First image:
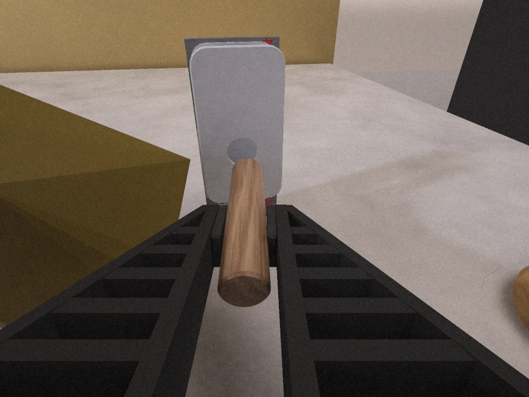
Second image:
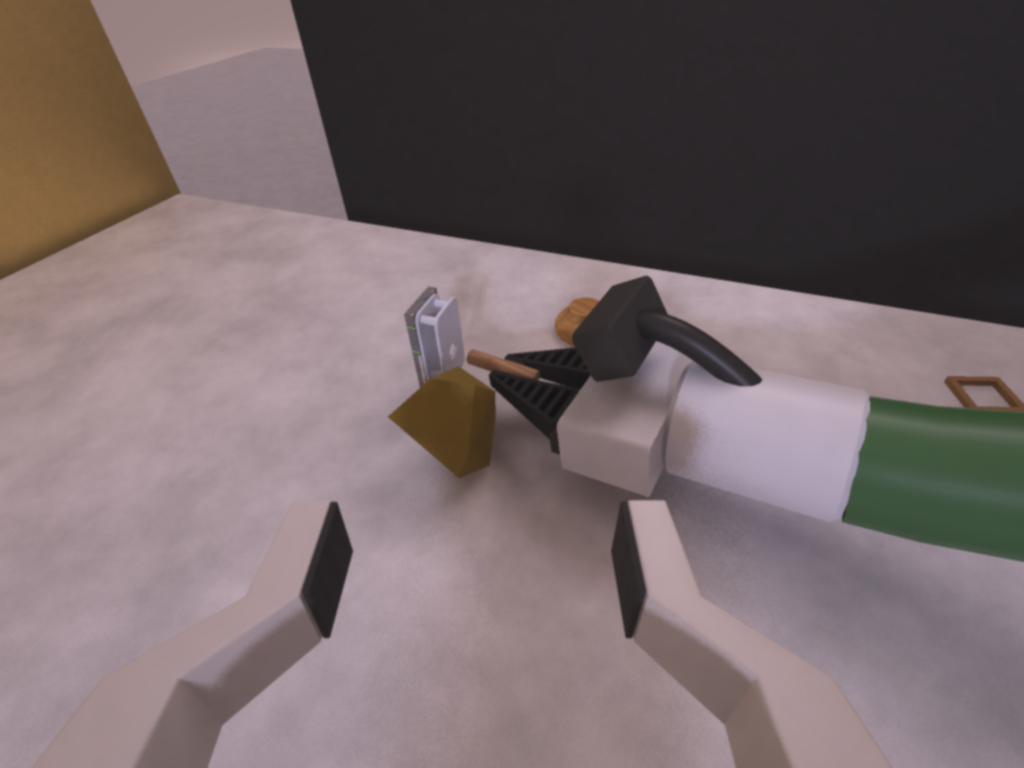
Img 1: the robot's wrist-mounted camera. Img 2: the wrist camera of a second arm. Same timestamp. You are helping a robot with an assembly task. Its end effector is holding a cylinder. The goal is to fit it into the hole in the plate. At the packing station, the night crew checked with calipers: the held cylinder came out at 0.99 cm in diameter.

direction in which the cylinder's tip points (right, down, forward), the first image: [-0.04, -0.54, 0.84]
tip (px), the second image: (470, 356)
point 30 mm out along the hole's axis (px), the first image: (256, 197)
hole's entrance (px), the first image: (242, 152)
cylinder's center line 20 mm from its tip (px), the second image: (497, 365)
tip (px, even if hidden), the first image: (247, 171)
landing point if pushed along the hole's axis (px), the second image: (453, 352)
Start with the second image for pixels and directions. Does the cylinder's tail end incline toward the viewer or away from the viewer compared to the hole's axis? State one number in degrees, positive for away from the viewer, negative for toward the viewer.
-6
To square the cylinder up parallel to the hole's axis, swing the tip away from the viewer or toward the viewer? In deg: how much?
toward, 6°
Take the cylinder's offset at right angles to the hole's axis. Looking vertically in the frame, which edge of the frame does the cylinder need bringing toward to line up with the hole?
The top edge
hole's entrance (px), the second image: (453, 351)
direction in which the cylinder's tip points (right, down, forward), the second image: [-0.88, -0.30, 0.37]
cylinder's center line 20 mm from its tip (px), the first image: (246, 207)
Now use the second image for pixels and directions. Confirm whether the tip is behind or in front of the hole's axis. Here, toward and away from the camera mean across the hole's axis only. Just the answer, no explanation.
behind
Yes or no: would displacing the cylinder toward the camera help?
Yes
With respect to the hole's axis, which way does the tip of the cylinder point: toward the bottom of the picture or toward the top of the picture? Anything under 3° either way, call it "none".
up
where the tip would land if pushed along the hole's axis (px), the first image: (243, 156)
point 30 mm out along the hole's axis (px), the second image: (496, 359)
